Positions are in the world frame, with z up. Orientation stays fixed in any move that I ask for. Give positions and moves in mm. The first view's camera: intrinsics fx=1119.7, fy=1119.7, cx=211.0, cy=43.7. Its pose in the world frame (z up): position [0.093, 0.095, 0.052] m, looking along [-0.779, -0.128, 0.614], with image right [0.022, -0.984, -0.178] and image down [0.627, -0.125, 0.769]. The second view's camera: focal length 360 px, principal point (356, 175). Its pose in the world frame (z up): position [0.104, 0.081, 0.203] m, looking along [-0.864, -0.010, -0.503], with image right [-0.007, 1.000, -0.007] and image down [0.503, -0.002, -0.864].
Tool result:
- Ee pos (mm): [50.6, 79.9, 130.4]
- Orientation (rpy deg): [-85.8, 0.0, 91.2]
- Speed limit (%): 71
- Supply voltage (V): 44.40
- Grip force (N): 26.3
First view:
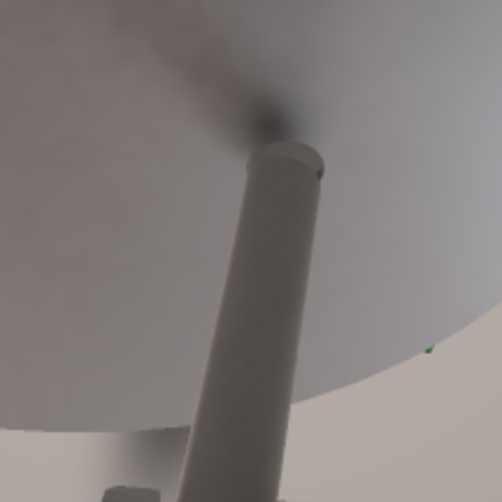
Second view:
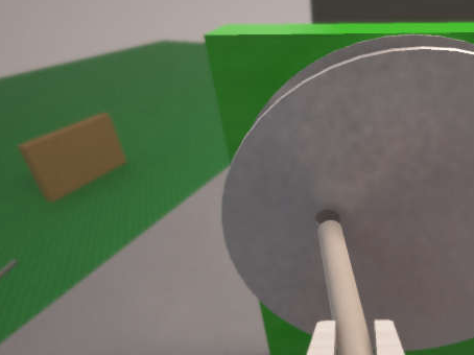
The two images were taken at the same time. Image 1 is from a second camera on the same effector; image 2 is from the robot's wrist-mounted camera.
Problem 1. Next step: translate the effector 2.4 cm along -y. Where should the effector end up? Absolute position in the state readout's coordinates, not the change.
[50.6, 55.9, 130.4]
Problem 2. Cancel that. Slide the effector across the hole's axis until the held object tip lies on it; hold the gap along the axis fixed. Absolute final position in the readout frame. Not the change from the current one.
[50.6, 79.3, 131.7]
